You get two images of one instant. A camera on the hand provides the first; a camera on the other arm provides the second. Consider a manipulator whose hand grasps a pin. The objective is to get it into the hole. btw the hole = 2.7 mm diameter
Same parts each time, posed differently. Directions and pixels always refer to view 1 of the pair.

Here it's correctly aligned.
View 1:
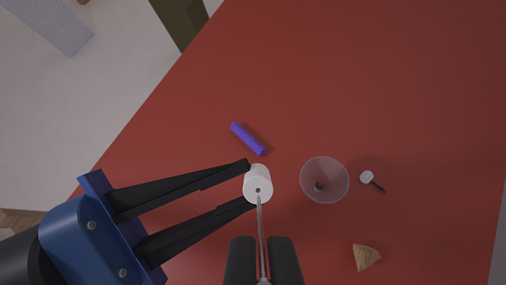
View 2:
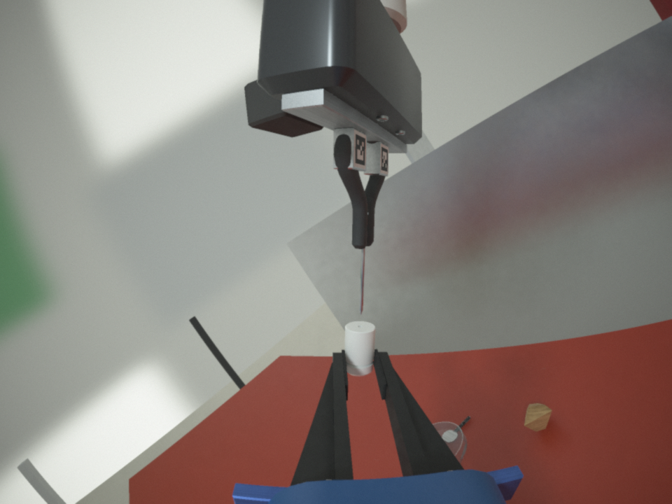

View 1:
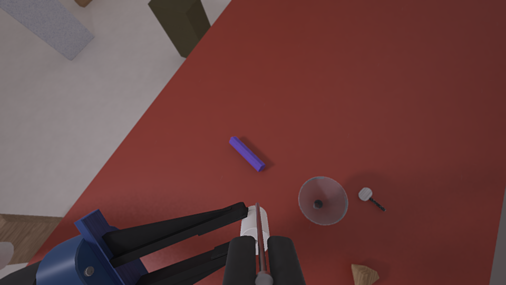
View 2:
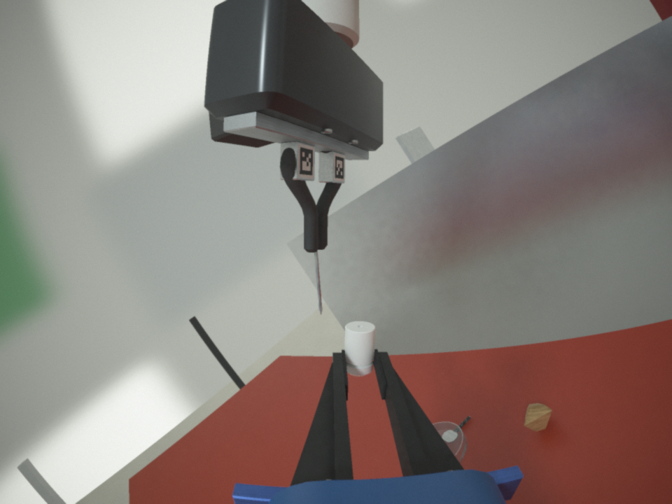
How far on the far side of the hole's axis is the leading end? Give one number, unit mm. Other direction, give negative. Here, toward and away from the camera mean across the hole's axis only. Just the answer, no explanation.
-22.6
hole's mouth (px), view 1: (254, 241)

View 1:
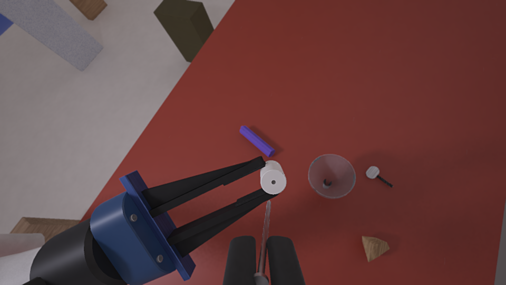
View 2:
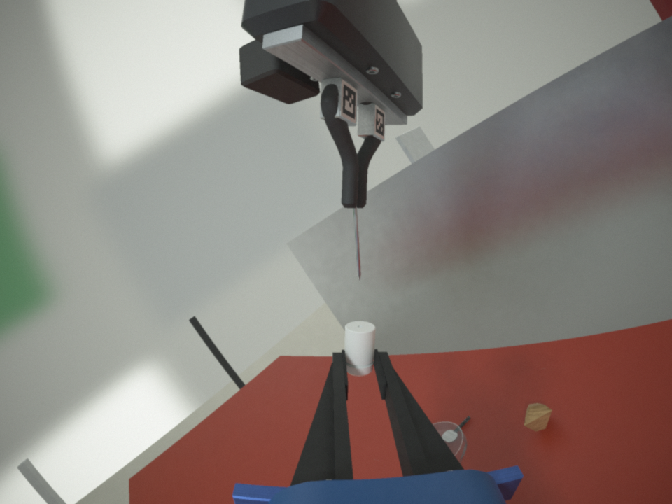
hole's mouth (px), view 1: (273, 182)

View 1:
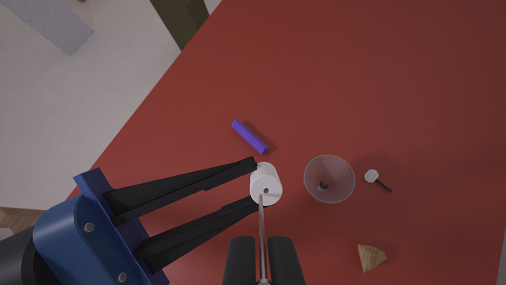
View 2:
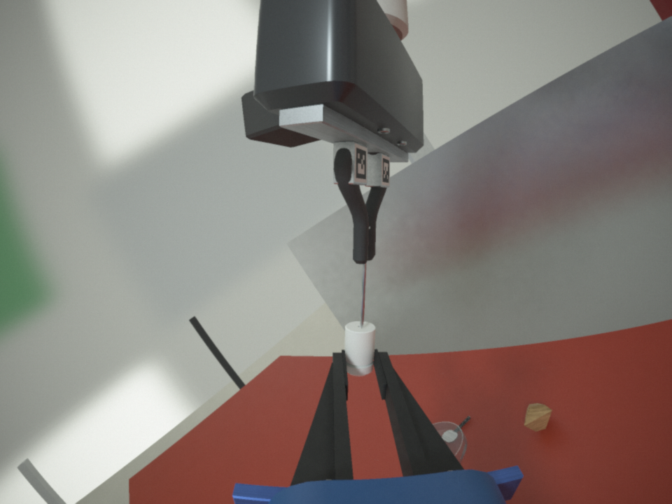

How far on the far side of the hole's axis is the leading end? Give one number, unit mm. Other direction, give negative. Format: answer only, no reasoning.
1.2
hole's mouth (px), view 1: (266, 190)
